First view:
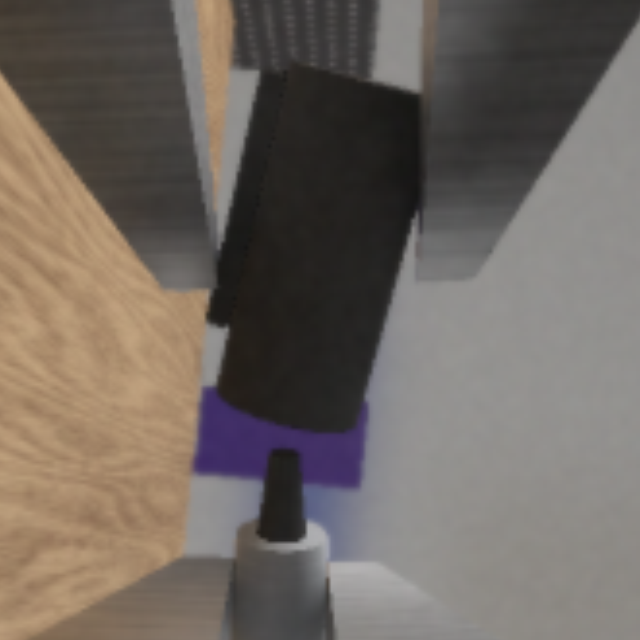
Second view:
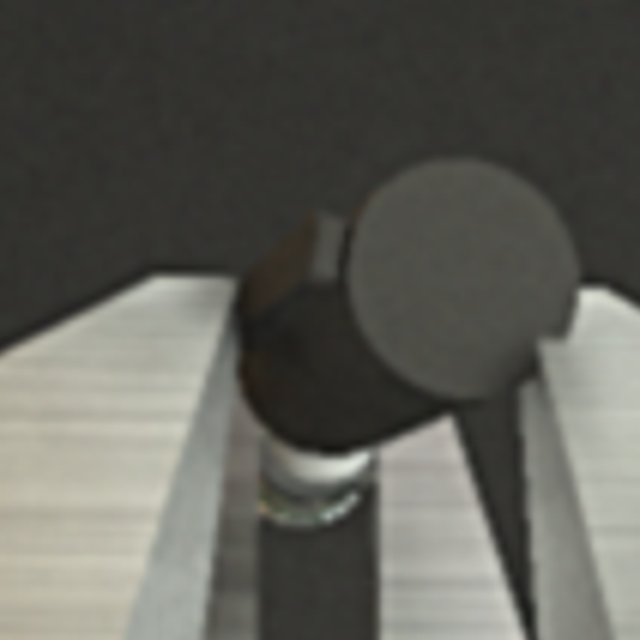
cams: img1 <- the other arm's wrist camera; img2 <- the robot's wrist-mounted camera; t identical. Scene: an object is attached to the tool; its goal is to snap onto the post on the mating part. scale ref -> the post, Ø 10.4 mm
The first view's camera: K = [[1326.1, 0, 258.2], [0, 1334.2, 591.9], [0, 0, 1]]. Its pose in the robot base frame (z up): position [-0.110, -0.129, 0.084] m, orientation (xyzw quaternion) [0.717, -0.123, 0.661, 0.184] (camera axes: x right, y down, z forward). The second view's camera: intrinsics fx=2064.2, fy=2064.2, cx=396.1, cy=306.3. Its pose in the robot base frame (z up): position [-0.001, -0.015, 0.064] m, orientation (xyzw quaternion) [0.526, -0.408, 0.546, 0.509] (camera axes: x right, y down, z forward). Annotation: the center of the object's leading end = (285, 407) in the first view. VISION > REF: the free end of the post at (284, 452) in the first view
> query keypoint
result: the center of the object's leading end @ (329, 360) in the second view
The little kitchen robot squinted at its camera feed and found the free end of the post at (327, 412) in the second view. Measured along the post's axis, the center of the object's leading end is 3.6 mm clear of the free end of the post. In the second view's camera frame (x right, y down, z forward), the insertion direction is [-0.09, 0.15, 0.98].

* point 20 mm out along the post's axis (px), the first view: (292, 249)
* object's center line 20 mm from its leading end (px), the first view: (336, 209)
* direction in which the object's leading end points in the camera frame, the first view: [-0.23, 0.89, 0.38]
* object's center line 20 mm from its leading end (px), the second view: (408, 312)
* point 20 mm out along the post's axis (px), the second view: (343, 381)
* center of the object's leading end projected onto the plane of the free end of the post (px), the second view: (327, 366)
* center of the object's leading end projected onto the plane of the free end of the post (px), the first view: (284, 441)
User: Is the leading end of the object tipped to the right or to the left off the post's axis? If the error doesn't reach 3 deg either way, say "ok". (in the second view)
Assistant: left
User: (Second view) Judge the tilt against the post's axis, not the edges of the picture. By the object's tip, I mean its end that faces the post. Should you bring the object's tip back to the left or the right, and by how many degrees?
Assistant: The right, 11.9°
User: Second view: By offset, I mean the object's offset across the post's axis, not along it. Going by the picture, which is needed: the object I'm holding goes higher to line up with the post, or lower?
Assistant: lower
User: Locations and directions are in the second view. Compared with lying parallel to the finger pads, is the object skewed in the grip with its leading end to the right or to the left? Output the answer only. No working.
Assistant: left
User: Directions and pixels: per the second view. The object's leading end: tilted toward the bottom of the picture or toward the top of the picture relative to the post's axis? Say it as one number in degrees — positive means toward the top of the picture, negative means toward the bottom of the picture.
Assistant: -2.1
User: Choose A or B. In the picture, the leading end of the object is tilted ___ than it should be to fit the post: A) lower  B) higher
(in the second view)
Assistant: A
